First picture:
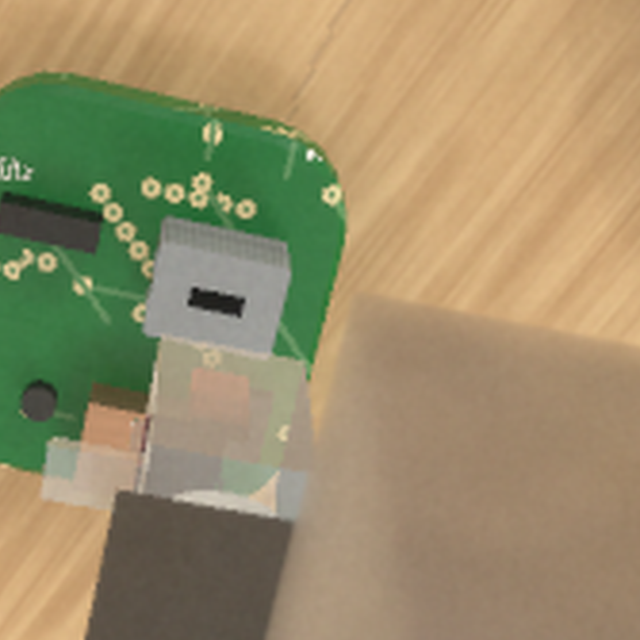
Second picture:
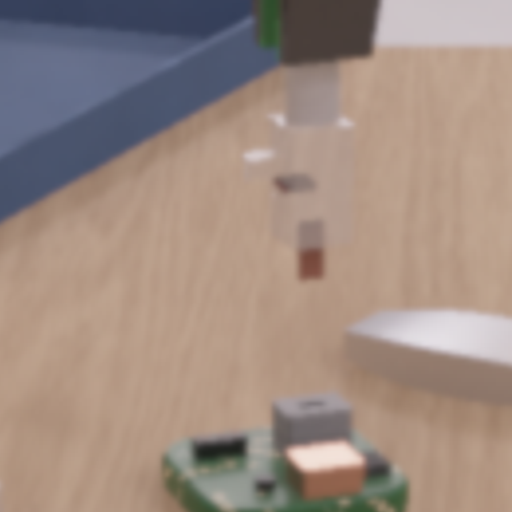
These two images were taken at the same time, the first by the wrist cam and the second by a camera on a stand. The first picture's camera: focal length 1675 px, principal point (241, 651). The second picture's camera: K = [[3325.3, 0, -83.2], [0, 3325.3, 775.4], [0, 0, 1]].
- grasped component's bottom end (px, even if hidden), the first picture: (219, 379)
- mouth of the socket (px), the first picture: (216, 302)
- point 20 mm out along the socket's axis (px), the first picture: (215, 384)
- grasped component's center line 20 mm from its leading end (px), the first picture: (219, 487)
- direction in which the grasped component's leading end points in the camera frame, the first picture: [-0.01, -0.51, 0.86]
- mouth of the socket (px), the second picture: (312, 404)
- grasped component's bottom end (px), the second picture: (310, 279)
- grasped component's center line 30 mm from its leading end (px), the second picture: (312, 104)
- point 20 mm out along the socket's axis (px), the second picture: (313, 292)
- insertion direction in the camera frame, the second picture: [0.04, 0.90, 0.44]
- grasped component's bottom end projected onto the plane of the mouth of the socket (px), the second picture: (309, 401)
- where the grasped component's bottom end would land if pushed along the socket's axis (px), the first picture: (219, 289)
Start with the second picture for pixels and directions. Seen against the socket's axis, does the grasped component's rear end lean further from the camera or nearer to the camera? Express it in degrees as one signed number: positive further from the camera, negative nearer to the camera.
0.1
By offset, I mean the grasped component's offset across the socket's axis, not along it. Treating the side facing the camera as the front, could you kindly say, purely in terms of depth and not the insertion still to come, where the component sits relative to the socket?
Behind it
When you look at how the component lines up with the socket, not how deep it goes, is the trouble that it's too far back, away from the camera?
Yes
